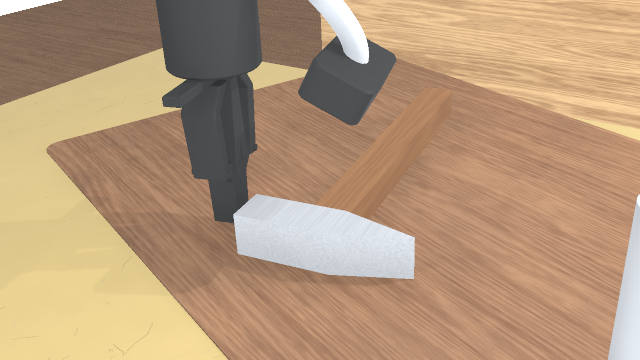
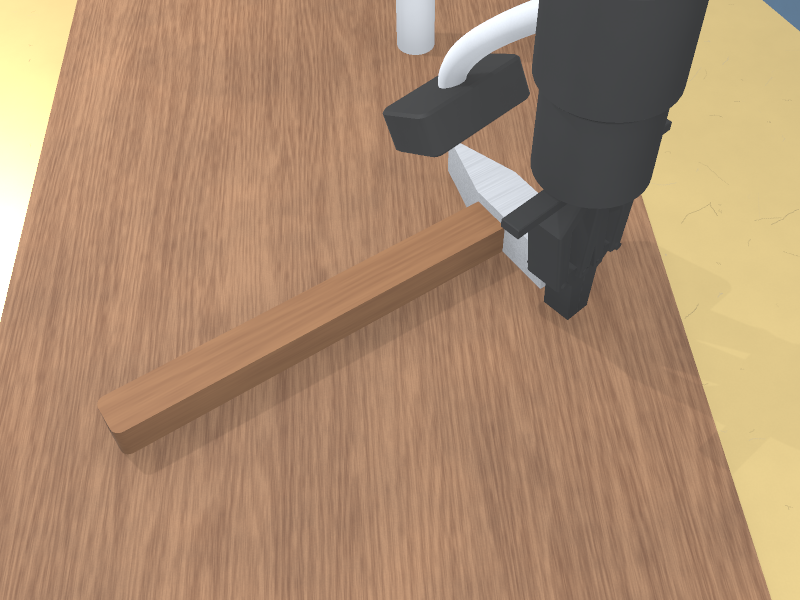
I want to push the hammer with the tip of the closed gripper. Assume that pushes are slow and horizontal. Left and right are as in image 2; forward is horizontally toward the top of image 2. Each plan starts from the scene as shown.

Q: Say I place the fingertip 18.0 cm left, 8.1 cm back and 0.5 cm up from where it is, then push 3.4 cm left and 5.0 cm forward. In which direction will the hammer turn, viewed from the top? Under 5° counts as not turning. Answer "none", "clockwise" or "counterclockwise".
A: clockwise

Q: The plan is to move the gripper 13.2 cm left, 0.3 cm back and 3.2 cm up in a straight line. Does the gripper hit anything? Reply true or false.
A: false

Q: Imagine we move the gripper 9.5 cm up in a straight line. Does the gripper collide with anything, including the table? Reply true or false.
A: false

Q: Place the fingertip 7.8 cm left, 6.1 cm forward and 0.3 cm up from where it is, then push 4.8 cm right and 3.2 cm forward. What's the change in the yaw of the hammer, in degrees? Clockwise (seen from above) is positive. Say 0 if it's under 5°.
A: 31

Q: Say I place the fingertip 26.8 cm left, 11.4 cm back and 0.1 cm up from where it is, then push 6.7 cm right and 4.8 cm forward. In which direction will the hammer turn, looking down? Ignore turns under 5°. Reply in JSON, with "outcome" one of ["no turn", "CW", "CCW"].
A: {"outcome": "no turn"}

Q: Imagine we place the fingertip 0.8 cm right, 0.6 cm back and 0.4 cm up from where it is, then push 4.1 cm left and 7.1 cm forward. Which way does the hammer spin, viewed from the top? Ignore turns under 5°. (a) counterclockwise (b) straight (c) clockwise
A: a

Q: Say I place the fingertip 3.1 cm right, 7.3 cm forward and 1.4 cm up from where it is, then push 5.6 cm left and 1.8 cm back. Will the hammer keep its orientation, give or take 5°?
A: Yes.

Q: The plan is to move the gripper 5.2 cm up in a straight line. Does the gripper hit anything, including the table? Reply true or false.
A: false

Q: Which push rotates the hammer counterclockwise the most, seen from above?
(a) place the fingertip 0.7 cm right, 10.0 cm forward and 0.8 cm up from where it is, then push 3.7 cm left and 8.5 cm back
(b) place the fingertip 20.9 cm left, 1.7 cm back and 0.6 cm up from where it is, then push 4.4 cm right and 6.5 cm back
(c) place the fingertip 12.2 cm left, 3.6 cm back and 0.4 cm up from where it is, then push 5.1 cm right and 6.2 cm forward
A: (b)
